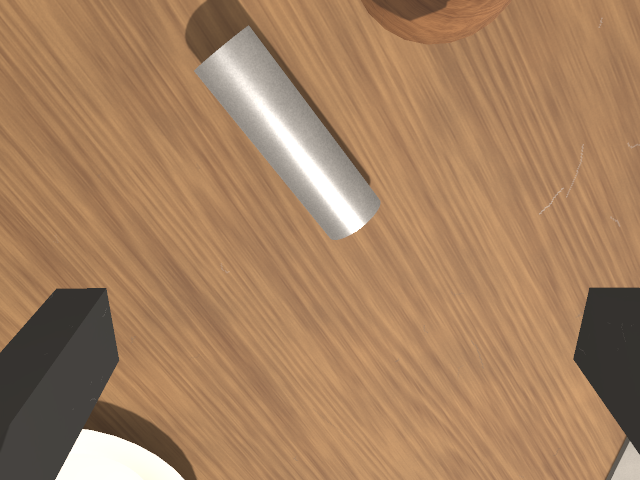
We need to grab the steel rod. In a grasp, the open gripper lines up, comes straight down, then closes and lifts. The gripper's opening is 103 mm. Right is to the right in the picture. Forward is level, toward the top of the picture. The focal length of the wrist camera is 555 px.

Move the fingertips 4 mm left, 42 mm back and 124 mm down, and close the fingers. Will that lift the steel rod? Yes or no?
No

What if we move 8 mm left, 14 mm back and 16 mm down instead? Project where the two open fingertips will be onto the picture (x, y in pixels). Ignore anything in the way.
[110, 337] and [510, 336]

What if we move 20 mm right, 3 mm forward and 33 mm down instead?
[226, 250] and [604, 249]
